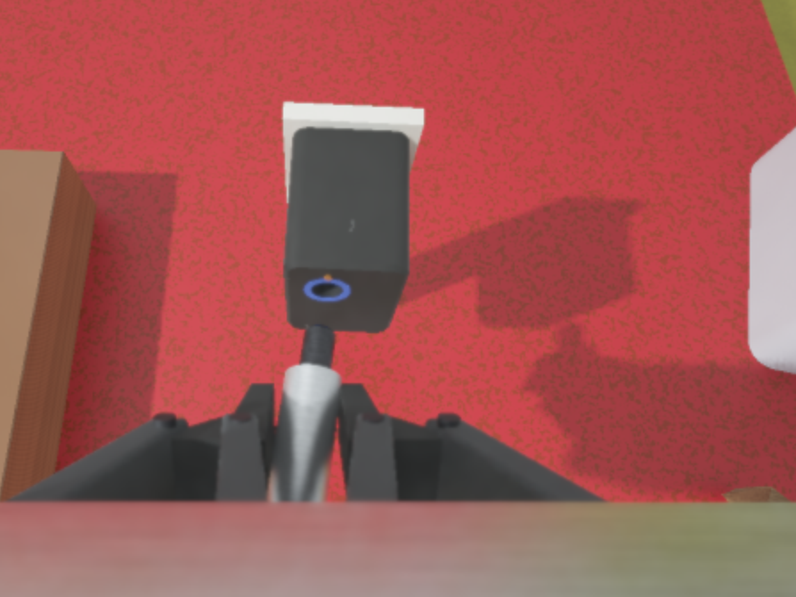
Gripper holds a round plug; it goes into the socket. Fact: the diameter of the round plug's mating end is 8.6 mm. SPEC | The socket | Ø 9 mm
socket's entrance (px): (327, 290)
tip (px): (320, 330)
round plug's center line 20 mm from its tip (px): (310, 399)
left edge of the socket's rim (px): (310, 289)
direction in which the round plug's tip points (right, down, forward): [0.14, -0.92, 0.36]
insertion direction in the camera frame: [0.05, -0.96, 0.26]
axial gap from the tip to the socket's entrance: 12 mm
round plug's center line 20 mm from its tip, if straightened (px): (317, 402)
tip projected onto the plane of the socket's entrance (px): (322, 288)
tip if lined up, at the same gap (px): (325, 332)
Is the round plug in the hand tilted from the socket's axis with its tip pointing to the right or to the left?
right
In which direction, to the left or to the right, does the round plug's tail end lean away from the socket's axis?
left
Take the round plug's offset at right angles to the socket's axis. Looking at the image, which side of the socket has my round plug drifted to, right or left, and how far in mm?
Left, 1 mm
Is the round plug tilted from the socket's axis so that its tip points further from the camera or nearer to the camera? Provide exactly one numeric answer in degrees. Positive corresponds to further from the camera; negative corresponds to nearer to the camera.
6
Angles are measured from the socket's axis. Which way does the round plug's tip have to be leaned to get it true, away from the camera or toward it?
Toward
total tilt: 8 degrees
